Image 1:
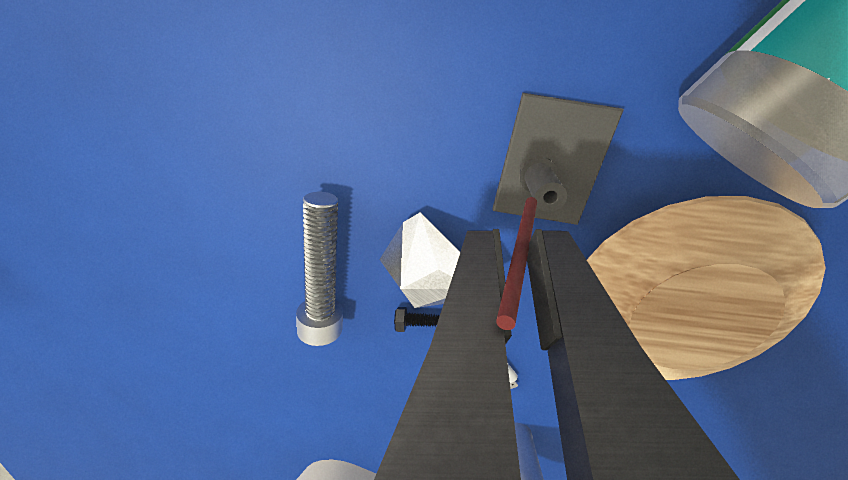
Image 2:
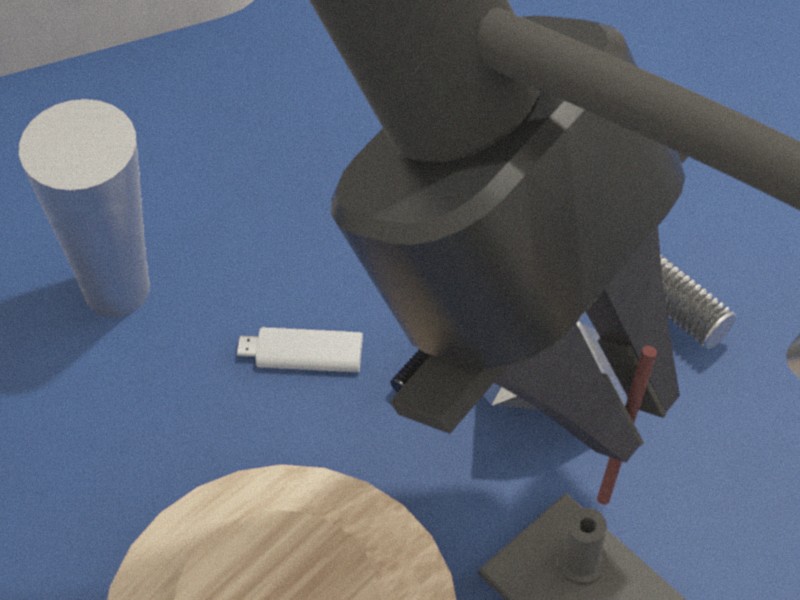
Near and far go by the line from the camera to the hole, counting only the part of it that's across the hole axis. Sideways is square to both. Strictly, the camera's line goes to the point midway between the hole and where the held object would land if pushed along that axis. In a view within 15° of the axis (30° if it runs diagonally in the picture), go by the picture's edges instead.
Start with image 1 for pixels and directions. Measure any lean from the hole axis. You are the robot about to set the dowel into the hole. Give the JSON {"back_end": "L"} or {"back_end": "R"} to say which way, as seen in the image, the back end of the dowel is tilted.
{"back_end": "L"}
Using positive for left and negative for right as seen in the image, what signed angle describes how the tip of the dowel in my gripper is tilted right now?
-13°
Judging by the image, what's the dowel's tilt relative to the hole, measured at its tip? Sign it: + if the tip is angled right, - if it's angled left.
13°
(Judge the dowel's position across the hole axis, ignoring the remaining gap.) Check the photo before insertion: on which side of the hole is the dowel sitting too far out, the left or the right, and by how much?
The left, 6.8 mm
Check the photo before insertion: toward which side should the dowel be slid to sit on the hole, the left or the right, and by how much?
The right, 6.8 mm
